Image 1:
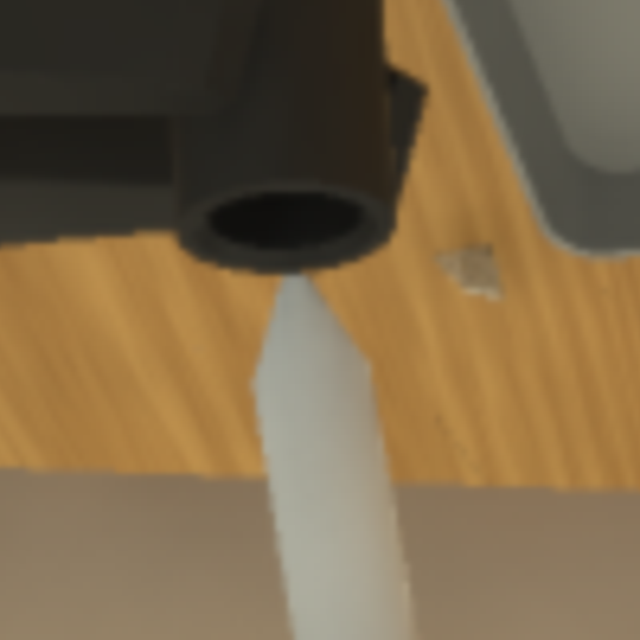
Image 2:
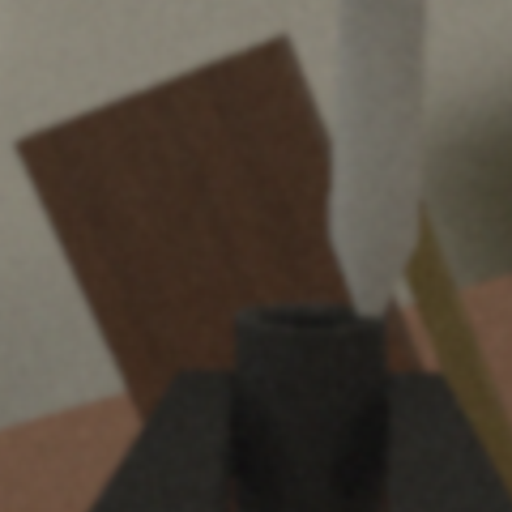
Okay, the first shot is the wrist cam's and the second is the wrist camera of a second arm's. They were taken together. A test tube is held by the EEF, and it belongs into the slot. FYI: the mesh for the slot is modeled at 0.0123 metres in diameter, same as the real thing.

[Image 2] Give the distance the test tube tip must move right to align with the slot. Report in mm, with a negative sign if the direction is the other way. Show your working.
Tip at (370, 315), slot at (311, 316)
Gap along the axis ≈ 0.9 mm
Pushed straight in, it lands at (370, 324)
Its miss has a component of 59.4 px right
Scale that way ≈ 8.94 px/mm
Offset = 59.4 / 8.94 = 6.6 mm
So: -6.6
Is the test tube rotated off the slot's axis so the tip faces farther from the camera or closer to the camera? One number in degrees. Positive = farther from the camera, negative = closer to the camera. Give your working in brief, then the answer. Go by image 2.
If it were straight, the test tube would be seen about 80° from end-on
It's seen about 86° from end-on
Its back end leans 86 - 80 = 6° farther from the camera, so its tip points closer to the camera
So: -6
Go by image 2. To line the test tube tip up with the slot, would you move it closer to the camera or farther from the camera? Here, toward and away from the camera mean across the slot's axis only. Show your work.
Image 2: tip at (370, 315), slot at (311, 316)
Image 1: tip at (295, 280), slot at (285, 230)
Let g be the gap along the axis, d the offset away from image 2's camera, and s the offset to the right in image 2
s ≈ 6.6 mm
In image 2 it looks 0.1 mm out along the axis: 0.98 g + 0.18 d = 0.1
In image 1 it looks 0.6 mm across the axis (right is positive): 0.8 d + 0.6 s = 0.6
Solving: g = 0.9 mm, d = -4.2 mm
So: farther
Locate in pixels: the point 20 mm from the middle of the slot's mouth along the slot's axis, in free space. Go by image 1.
(297, 472)
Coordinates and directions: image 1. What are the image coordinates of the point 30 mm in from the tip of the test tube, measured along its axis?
(353, 624)
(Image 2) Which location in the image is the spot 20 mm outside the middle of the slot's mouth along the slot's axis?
(313, 137)
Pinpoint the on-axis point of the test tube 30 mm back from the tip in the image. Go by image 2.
(381, 40)
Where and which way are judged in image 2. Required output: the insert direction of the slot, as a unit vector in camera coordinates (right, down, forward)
[-0.02, 0.97, 0.22]
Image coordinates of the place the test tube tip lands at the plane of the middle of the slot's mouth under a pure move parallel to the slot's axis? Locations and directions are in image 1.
(294, 270)
